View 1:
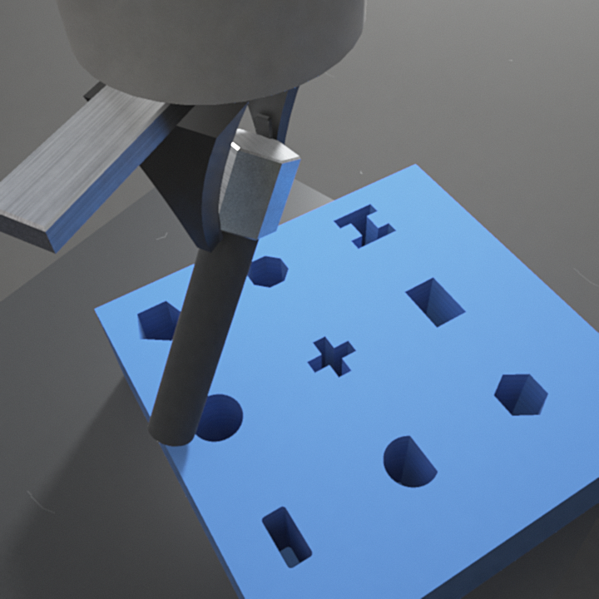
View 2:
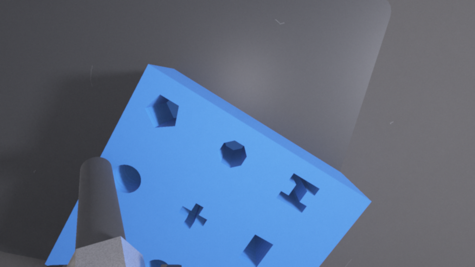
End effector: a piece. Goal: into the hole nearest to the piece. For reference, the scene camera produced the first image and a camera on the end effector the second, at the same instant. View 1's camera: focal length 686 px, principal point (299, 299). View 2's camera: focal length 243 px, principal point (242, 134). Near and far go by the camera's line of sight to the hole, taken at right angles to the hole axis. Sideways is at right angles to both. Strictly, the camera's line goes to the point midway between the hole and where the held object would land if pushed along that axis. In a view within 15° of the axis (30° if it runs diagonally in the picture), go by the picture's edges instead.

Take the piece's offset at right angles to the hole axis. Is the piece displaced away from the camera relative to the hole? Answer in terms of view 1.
No
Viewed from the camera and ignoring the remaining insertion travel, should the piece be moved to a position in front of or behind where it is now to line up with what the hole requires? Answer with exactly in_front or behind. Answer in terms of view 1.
behind
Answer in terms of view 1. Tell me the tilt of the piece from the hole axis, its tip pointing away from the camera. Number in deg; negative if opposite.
-17
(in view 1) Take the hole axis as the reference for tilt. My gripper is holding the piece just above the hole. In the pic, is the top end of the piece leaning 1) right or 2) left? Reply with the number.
1
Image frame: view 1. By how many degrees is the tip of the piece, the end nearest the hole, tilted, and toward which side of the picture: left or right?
28° to the left
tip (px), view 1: (170, 432)
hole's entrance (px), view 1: (216, 417)
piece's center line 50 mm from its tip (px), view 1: (214, 291)
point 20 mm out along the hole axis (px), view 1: (207, 384)
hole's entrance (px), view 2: (125, 179)
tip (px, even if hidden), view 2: (96, 168)
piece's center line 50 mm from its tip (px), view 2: (100, 224)
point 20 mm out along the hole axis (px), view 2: (105, 195)
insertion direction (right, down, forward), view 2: [0.01, -0.21, 0.98]
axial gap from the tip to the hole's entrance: 4.9 mm
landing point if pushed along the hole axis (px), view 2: (101, 165)
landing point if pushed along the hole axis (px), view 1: (173, 440)
